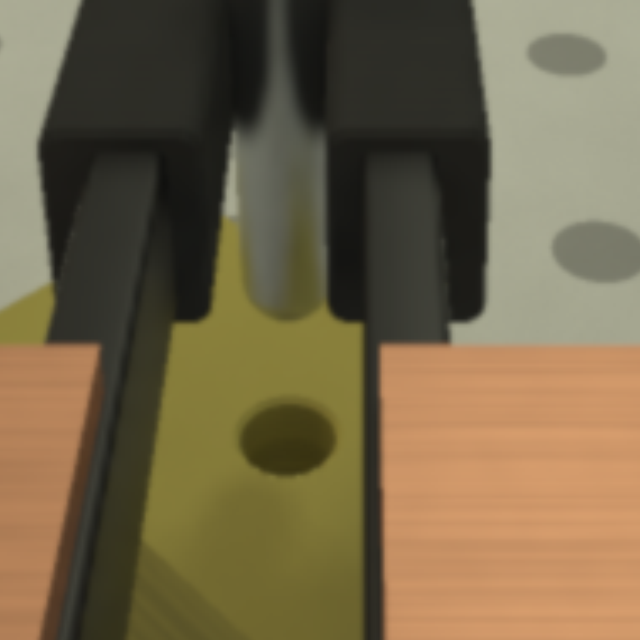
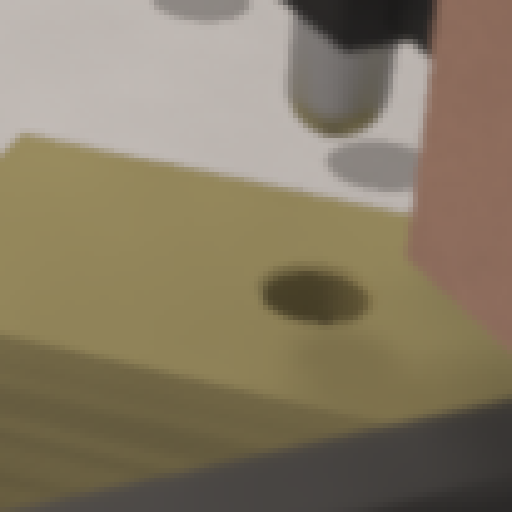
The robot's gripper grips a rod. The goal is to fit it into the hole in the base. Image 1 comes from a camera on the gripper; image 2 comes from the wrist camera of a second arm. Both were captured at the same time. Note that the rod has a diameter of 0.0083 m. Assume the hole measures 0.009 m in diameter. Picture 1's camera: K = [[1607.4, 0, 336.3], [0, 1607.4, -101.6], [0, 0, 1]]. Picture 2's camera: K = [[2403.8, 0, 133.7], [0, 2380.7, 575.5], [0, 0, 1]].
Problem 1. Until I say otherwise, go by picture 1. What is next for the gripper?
Move the rod 0.7 mm nearer to the camera. Then push it straight in.
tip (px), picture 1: (288,309)
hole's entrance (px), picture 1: (287,435)
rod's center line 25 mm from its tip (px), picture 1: (281,71)
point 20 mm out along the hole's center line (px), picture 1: (282,263)
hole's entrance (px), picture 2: (317,292)
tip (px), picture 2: (333,131)
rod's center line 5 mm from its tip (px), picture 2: (340,73)
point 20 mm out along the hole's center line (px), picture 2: (341,69)
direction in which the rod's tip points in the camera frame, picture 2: [-0.05, 0.80, 0.60]
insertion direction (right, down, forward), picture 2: [-0.05, 0.80, 0.60]
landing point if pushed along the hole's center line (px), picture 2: (316,287)
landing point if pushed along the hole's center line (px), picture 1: (292,429)
